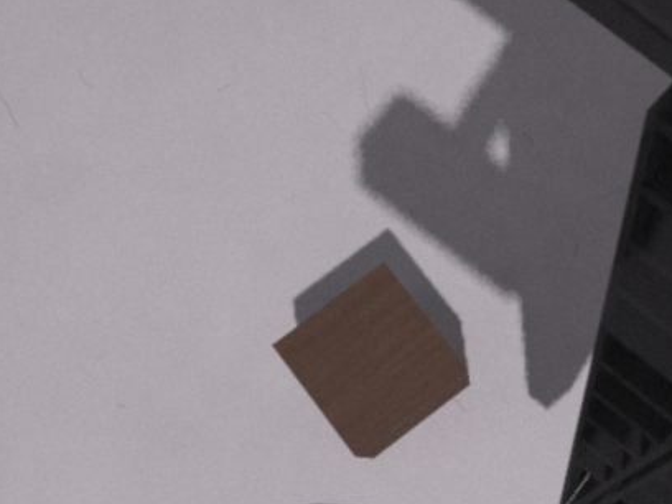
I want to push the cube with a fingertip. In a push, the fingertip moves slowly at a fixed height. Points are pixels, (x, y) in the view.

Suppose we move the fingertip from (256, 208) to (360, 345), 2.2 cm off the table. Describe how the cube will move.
It slides along with almost no turn.
